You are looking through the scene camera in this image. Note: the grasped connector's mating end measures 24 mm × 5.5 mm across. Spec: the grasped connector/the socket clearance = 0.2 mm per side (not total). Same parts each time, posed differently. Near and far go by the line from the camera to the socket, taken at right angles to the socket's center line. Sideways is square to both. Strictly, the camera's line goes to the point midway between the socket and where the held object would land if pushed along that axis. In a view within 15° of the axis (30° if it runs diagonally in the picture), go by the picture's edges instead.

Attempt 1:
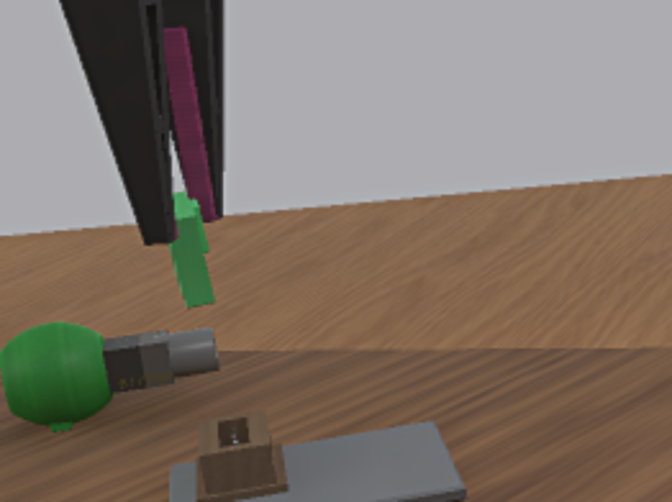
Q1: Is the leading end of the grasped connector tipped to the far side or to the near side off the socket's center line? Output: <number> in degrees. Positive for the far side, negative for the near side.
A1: 4.9

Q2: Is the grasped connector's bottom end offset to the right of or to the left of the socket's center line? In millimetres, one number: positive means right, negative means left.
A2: -2

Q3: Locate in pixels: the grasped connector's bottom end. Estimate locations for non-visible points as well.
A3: (196, 292)

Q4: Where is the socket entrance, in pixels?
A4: (233, 432)

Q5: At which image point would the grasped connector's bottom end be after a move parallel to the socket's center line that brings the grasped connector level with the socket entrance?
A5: (222, 434)

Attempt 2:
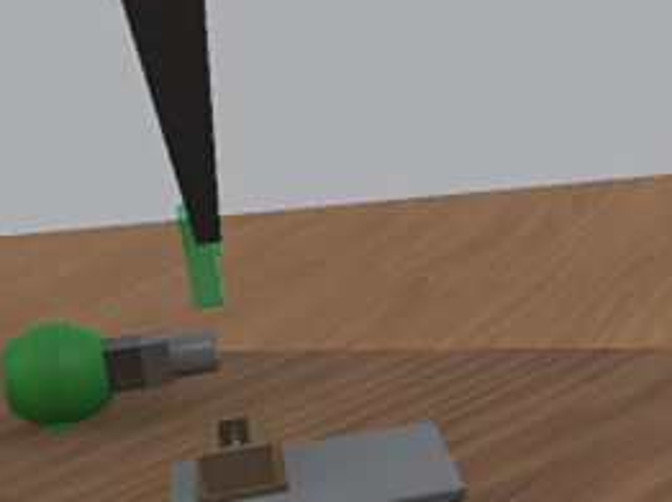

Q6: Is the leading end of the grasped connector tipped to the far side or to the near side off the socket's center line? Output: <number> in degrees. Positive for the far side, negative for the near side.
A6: 0.0

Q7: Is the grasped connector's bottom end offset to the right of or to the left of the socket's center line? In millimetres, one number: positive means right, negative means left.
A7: 0

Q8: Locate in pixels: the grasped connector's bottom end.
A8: (208, 297)

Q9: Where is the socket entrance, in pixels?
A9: (233, 432)

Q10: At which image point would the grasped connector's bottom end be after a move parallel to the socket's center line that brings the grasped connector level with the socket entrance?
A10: (233, 432)

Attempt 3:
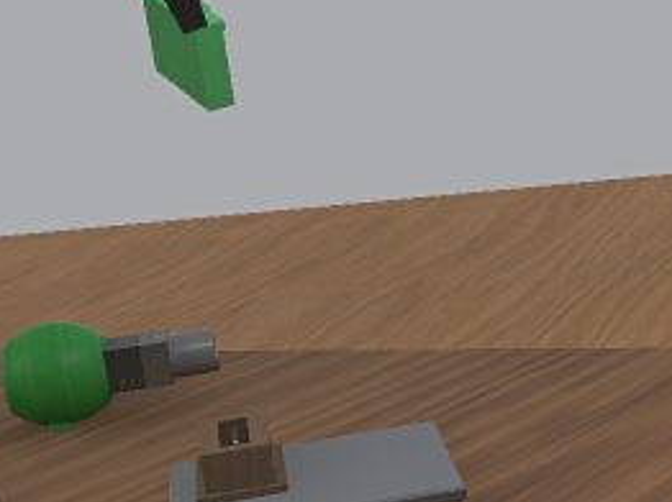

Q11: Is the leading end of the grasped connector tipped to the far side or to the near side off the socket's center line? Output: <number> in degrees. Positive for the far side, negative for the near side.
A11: 20.2

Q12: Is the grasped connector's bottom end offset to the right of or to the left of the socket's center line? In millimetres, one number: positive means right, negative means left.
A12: 5

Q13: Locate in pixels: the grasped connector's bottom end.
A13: (195, 88)

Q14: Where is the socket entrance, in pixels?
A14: (233, 432)

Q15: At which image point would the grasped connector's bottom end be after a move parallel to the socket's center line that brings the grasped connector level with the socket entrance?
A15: (255, 426)

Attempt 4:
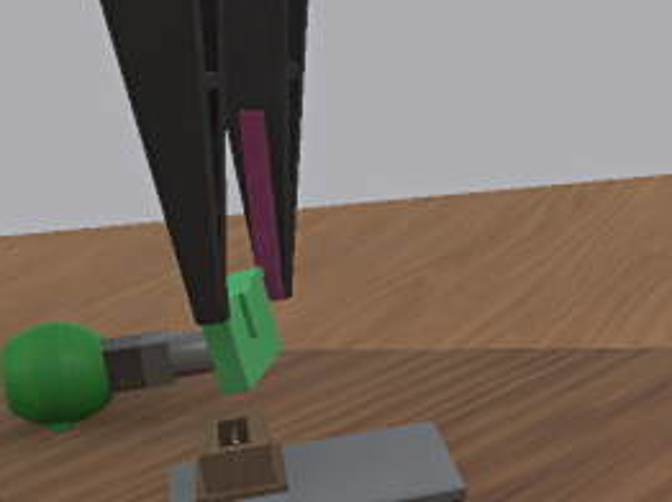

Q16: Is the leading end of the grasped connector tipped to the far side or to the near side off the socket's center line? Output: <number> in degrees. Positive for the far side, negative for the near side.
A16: 4.8

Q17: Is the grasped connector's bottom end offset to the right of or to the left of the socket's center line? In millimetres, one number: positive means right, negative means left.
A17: 6

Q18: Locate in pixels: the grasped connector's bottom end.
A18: (254, 372)

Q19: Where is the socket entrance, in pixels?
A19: (233, 432)

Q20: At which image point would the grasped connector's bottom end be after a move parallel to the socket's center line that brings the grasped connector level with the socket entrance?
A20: (264, 430)

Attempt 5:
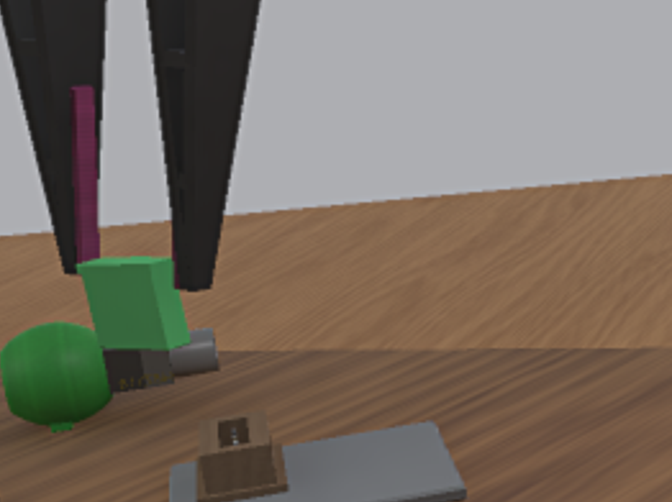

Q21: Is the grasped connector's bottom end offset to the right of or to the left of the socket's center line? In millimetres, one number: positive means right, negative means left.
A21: -14

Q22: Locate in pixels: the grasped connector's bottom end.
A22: (144, 346)

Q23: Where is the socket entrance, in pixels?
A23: (233, 432)

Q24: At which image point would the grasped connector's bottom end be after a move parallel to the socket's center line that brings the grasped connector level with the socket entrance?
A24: (161, 432)

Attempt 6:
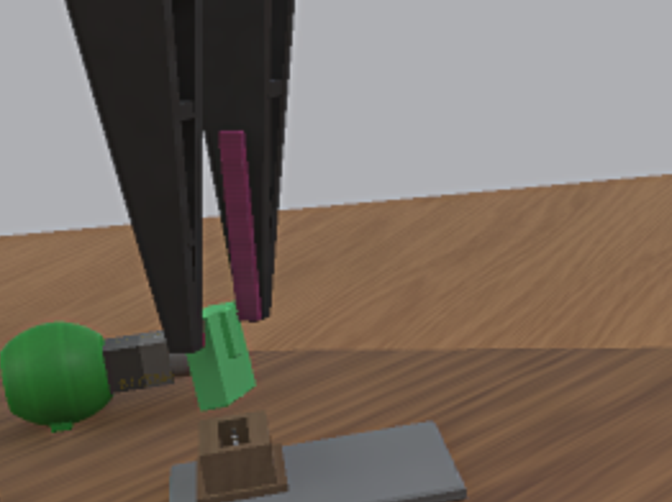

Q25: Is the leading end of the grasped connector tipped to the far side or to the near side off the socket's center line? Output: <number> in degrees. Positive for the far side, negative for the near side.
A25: -5.2

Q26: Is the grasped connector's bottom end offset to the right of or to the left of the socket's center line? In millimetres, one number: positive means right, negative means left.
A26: 0

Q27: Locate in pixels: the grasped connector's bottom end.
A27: (229, 399)

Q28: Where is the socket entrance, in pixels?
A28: (233, 432)

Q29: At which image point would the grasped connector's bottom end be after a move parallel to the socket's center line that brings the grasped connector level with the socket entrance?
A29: (237, 441)

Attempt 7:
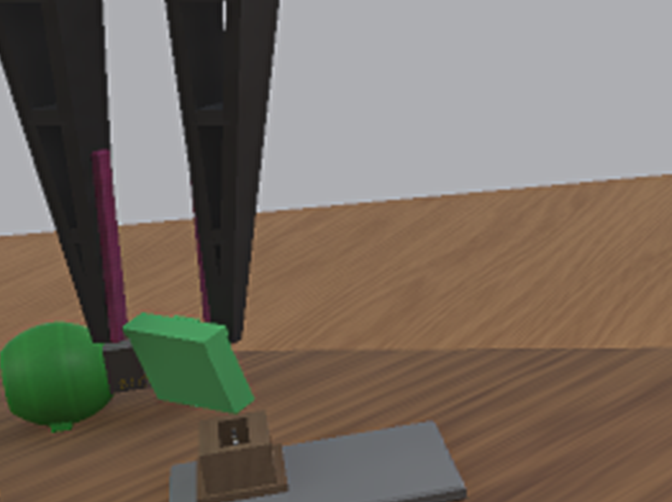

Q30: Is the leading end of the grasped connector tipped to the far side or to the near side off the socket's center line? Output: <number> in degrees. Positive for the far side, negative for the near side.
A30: 15.2

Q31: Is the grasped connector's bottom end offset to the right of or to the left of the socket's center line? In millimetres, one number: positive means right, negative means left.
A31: -4

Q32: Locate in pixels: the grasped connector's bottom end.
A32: (206, 400)

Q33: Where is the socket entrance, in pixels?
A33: (233, 432)

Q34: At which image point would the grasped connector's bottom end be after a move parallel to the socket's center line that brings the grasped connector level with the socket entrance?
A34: (212, 430)
